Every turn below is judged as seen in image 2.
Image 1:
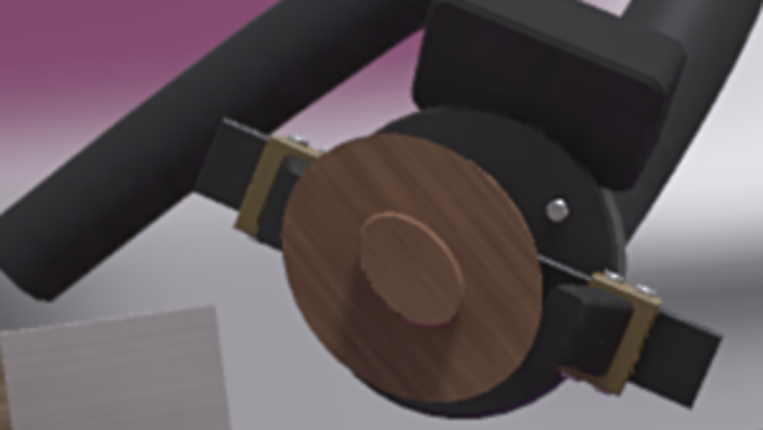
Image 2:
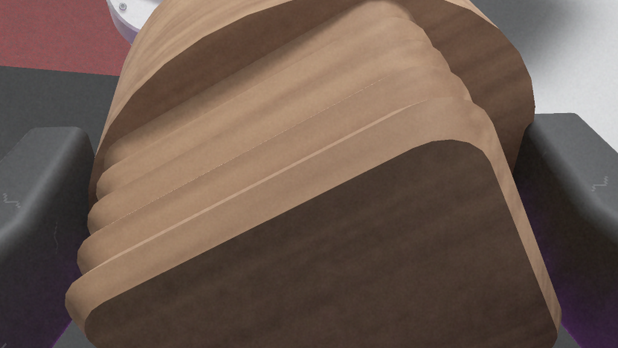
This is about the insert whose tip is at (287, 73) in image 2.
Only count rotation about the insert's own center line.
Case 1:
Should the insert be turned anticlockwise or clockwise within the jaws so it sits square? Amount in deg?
Clockwise, 27°
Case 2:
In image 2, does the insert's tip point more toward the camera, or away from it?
Away
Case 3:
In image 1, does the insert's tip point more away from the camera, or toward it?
Toward
